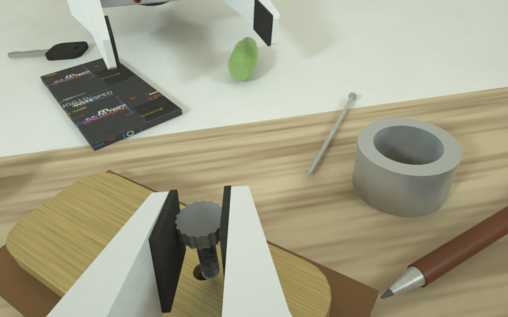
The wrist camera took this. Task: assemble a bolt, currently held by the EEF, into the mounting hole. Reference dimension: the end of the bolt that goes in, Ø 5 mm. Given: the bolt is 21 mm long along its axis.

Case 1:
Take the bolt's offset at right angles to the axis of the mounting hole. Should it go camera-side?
No.
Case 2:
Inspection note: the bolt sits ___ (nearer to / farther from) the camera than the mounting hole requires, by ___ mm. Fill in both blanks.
Nearer to, 2 mm
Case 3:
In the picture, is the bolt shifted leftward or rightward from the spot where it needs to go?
It's shifted rightward.
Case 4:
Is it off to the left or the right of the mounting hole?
right
